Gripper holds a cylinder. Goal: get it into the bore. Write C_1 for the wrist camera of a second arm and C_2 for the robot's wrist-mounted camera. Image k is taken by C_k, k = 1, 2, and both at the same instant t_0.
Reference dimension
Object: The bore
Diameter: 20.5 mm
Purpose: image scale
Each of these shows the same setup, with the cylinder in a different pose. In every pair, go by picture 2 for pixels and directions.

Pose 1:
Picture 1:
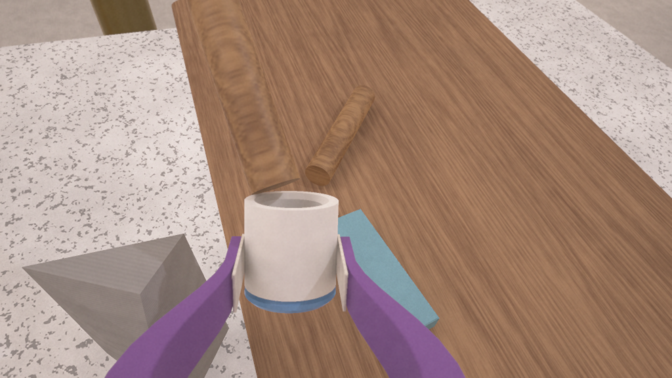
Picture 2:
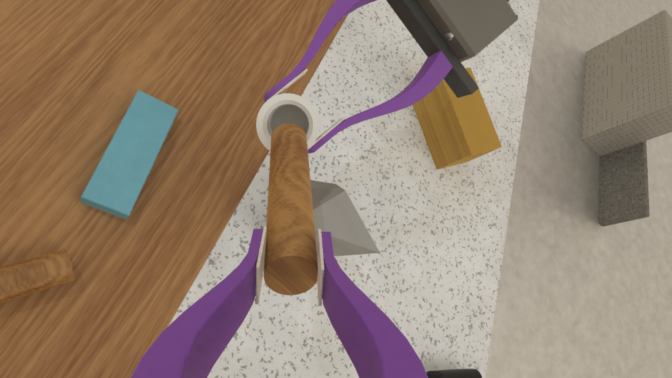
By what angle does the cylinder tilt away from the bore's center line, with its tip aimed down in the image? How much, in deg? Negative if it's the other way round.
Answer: -24

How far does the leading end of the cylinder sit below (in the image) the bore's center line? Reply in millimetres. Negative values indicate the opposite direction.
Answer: 6.5

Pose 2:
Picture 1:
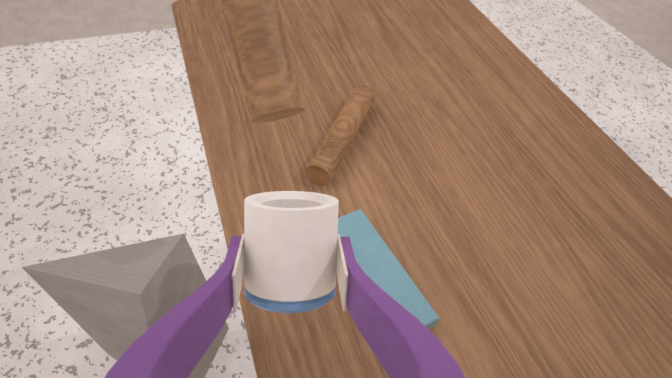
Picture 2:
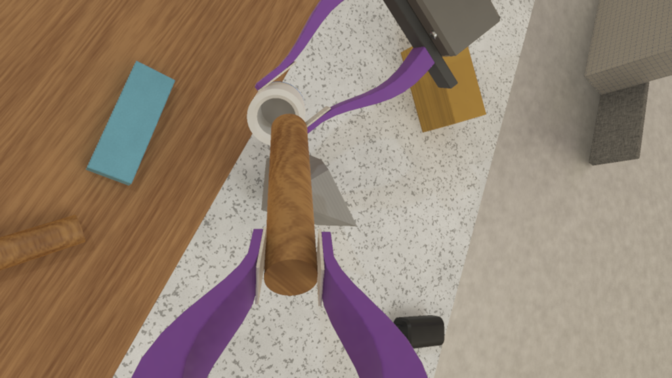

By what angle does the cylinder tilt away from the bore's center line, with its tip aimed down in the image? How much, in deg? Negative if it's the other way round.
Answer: -18

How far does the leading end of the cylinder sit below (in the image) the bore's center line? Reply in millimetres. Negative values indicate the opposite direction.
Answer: 0.2

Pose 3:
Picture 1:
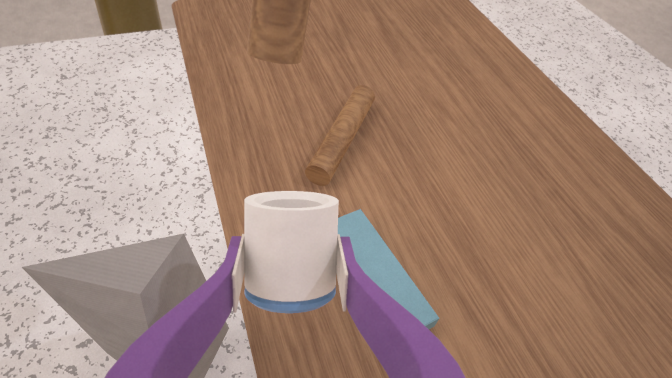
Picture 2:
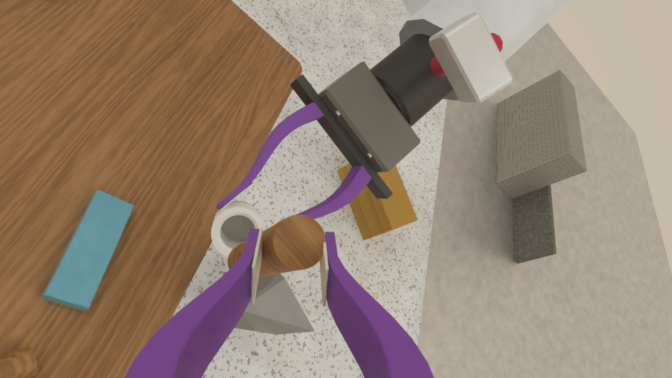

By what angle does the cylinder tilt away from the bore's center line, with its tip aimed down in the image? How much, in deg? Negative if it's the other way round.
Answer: 17

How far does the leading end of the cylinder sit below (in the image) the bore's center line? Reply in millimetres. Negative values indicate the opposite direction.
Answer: 5.6

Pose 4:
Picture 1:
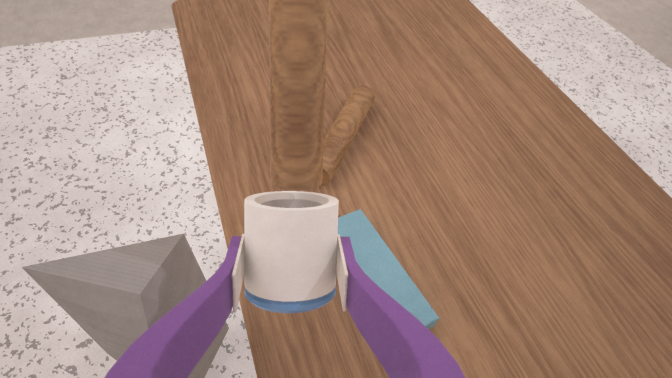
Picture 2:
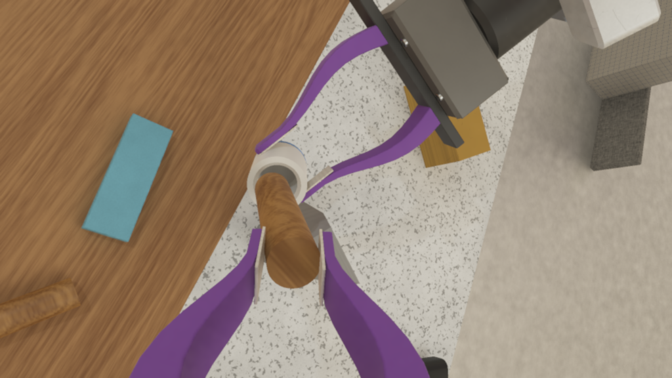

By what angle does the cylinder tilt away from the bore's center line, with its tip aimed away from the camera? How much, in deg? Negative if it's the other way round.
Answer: 7

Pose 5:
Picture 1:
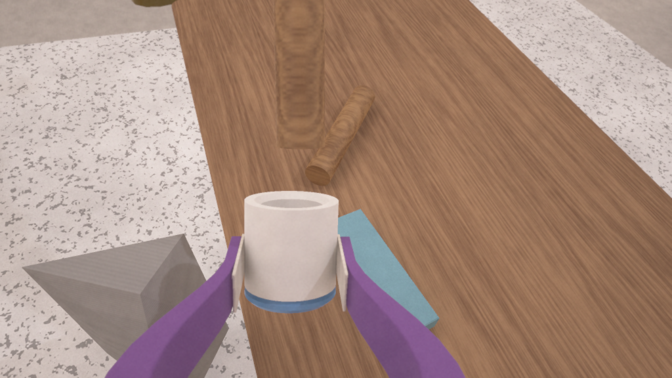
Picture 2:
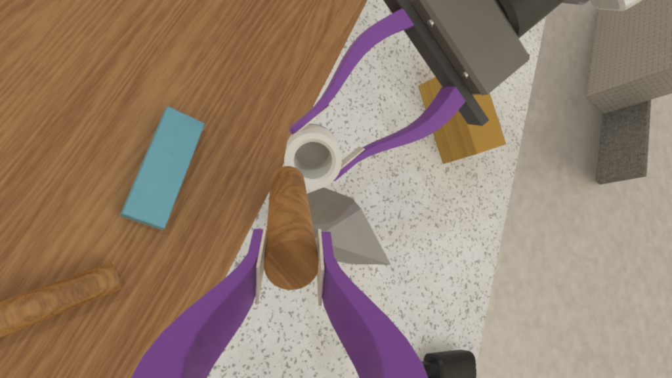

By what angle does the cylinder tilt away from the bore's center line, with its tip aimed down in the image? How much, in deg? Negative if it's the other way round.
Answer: 0

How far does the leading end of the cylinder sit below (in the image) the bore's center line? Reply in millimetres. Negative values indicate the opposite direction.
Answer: 6.6

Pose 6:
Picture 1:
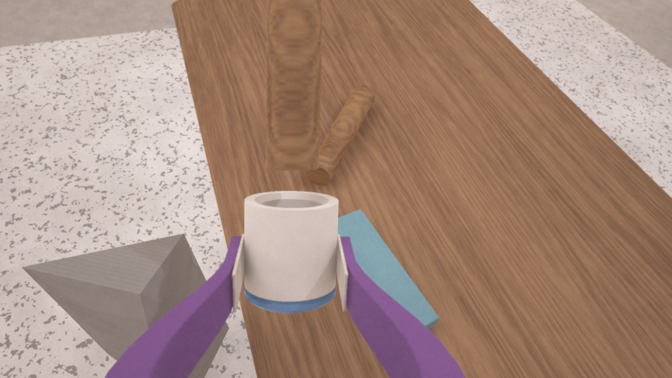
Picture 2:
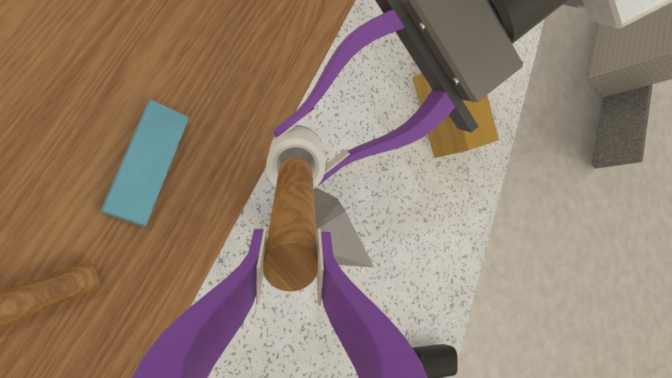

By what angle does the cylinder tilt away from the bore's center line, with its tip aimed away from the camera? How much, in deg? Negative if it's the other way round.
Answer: 0

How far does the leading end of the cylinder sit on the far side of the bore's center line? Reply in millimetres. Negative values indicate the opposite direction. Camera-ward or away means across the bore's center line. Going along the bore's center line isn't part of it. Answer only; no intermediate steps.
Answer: 0.0
